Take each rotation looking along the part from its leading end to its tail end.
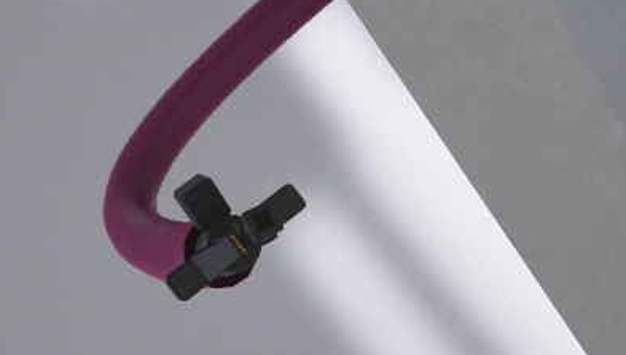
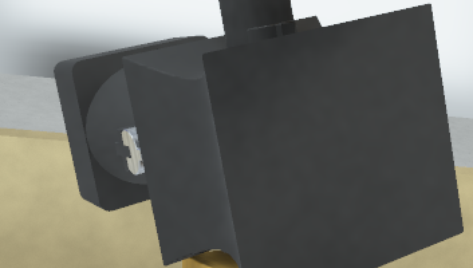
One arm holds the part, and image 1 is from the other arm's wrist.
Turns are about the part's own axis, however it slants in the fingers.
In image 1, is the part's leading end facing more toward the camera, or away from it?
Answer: Toward
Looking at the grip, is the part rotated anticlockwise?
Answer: No
